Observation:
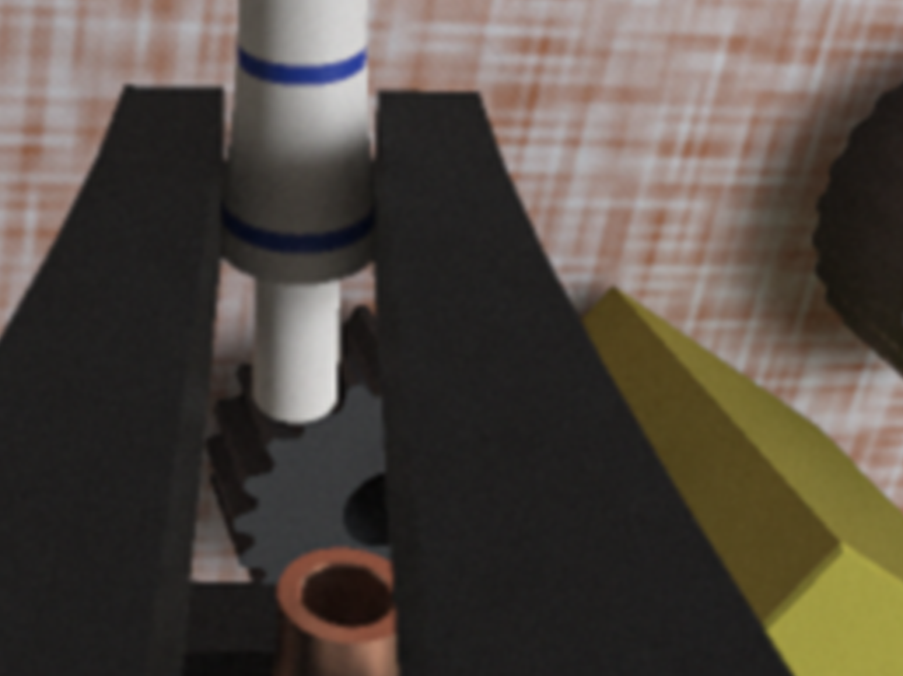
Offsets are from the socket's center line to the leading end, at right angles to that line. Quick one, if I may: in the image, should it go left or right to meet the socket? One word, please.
right
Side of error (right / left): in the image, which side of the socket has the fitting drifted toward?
Left
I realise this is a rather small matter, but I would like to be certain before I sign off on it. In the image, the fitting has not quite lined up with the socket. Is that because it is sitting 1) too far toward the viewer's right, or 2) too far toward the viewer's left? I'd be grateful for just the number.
2
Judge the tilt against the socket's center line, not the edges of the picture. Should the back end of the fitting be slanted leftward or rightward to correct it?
It should be slanted rightward.
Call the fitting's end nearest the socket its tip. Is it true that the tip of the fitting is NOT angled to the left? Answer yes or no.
yes
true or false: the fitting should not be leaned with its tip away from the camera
true
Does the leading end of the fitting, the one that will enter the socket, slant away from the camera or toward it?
away
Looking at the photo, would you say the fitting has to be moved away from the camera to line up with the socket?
No
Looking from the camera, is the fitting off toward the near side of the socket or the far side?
Far side
